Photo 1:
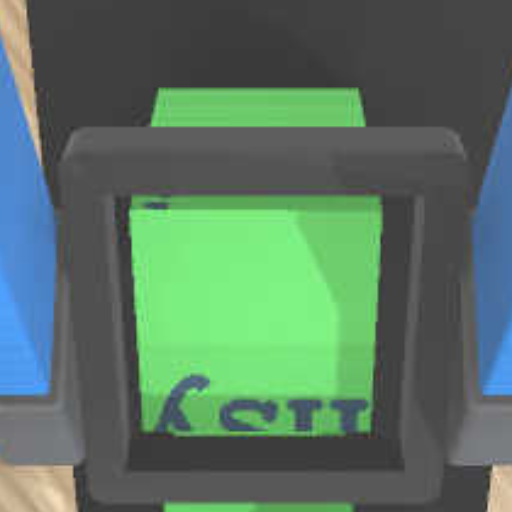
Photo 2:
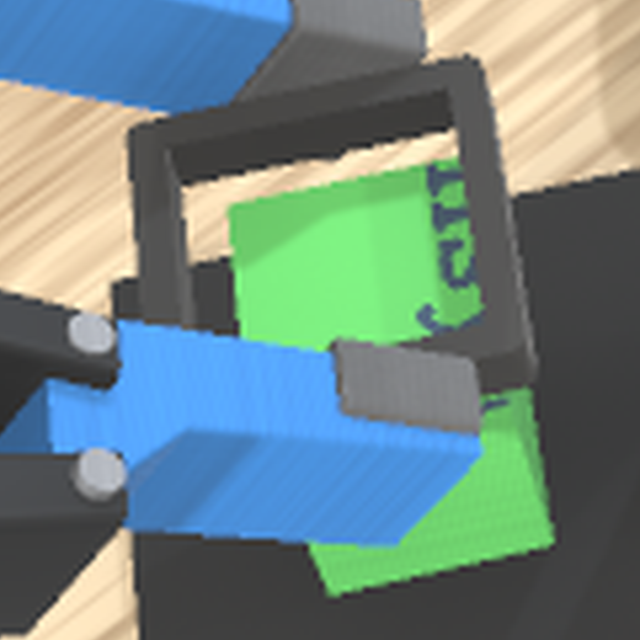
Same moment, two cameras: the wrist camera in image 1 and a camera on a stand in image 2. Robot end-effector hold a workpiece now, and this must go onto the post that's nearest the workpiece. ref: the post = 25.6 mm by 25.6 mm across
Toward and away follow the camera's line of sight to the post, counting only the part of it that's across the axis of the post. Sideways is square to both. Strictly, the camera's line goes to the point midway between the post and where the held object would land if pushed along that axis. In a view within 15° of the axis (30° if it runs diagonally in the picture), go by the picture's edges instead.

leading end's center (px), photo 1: (264, 310)
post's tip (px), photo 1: (256, 327)
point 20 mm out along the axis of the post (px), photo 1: (254, 417)
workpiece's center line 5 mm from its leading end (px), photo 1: (264, 330)
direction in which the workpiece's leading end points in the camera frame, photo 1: [0.00, -0.59, 0.81]
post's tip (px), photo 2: (357, 277)
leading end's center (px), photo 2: (336, 273)
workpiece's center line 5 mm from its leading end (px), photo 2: (327, 248)
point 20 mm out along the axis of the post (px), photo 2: (320, 176)
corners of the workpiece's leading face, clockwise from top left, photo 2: (142, 165), (492, 92), (539, 386), (169, 468)
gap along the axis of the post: 0 mm
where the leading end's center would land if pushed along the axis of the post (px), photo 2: (337, 274)
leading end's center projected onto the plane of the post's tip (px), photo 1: (264, 309)

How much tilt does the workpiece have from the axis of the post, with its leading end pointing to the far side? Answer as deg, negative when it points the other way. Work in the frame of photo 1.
0
